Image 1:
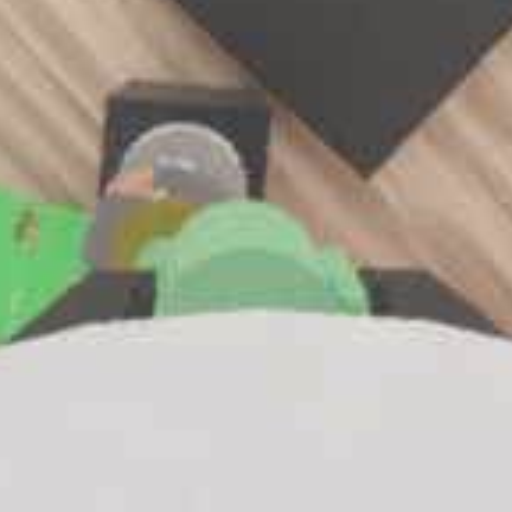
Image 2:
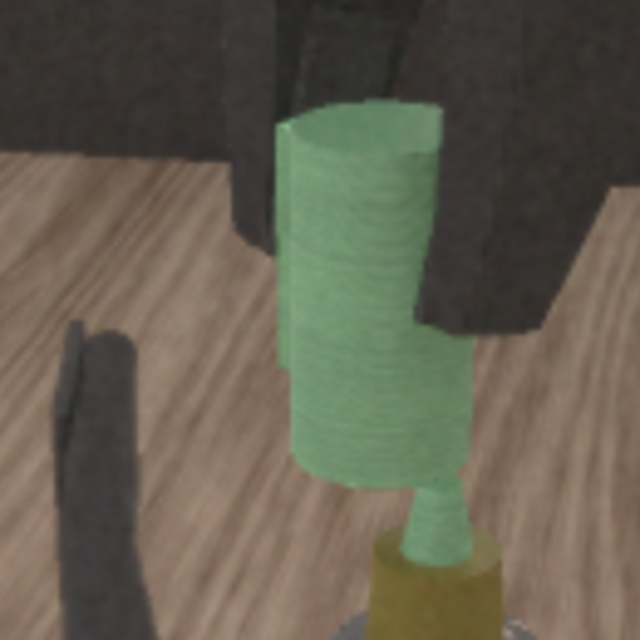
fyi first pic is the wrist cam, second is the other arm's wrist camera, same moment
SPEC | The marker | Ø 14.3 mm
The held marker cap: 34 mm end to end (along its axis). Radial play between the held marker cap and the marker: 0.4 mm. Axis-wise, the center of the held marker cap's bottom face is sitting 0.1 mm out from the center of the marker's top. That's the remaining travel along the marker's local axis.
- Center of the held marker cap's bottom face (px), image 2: [380, 452]
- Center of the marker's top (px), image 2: [439, 481]
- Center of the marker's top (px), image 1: [164, 279]
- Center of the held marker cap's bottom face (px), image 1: [241, 278]
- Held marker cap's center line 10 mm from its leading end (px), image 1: [243, 295]
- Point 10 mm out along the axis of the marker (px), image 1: [161, 296]
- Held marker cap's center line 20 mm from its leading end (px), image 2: [383, 263]
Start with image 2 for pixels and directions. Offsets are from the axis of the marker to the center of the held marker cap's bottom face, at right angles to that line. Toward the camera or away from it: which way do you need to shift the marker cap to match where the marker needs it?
Toward
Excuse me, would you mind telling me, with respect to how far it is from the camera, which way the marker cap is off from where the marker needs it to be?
Too far from the camera
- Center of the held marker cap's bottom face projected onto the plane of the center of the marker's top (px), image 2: [380, 453]
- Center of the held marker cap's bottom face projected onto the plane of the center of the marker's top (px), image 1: [241, 277]
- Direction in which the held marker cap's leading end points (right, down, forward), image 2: [0.01, 0.92, 0.40]
